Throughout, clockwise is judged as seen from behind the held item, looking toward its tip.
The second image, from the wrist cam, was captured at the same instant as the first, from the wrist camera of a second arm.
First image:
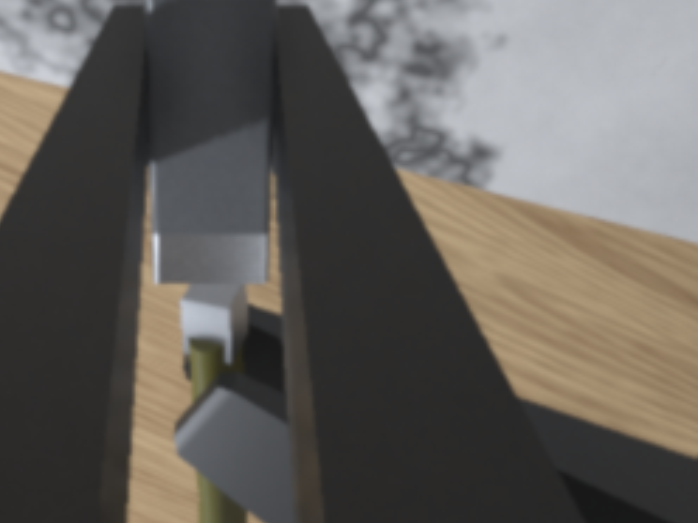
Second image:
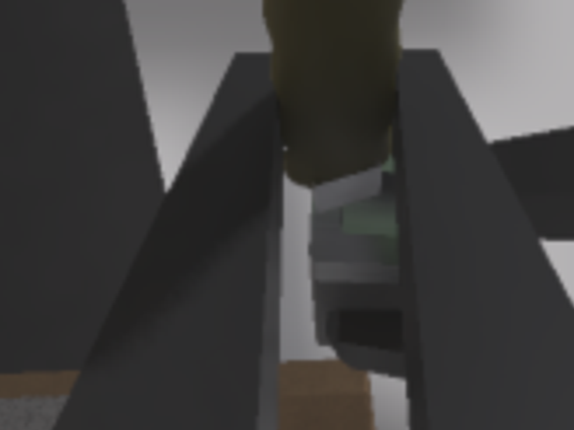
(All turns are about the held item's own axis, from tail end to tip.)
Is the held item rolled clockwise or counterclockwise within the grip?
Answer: Counterclockwise
